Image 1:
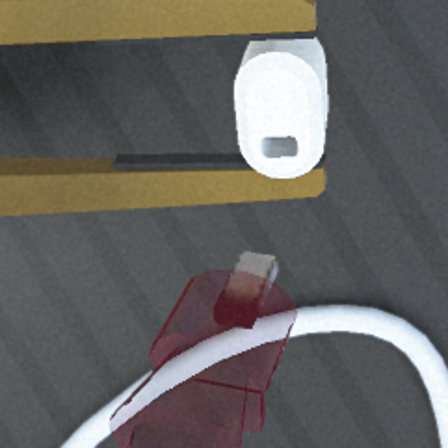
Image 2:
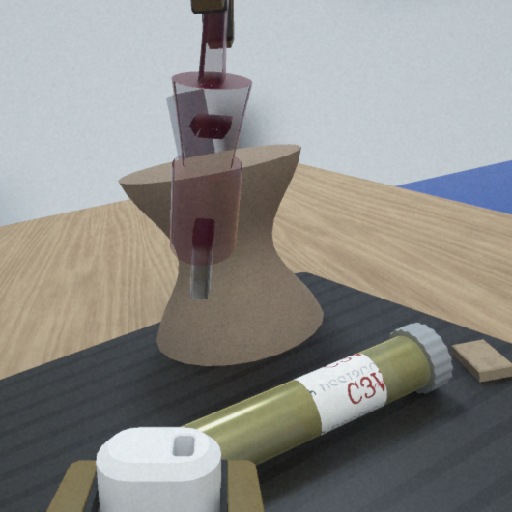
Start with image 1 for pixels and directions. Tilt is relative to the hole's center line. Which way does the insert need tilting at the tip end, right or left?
Left
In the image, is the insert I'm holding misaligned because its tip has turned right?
Yes
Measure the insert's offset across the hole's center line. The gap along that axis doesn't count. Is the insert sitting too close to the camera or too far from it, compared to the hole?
Too far
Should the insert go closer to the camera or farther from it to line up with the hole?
Closer
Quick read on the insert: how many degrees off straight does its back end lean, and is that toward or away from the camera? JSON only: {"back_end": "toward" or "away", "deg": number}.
{"back_end": "away", "deg": 6}
